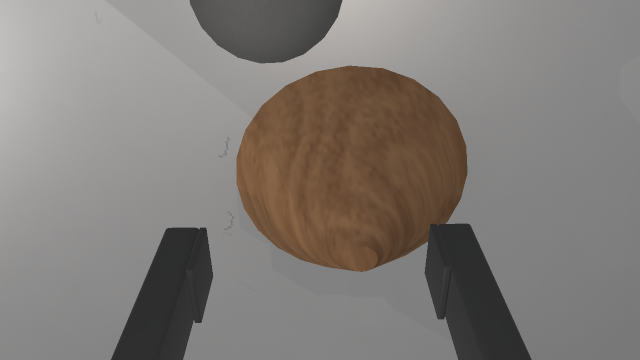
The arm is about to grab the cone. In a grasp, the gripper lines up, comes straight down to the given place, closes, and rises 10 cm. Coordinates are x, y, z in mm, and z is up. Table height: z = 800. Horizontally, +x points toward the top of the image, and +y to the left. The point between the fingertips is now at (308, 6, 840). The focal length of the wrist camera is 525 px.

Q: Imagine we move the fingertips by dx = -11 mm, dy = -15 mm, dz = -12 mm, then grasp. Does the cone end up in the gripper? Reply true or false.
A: false

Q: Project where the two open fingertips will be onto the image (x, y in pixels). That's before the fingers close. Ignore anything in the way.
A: (265, 255) and (462, 252)

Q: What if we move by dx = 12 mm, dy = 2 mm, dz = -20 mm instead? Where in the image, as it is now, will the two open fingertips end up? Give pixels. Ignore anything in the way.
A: (209, 183) and (411, 181)

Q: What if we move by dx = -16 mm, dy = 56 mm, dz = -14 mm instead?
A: (56, 264) and (250, 261)

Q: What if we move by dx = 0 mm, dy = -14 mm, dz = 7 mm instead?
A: (255, 266) and (480, 263)

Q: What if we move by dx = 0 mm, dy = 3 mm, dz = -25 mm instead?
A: (215, 206) and (405, 203)

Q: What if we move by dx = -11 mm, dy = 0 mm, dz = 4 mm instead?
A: (210, 289) and (425, 286)

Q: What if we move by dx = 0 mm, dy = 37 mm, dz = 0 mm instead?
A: (85, 252) and (303, 249)

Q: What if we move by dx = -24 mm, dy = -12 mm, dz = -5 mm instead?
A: (258, 300) and (454, 297)
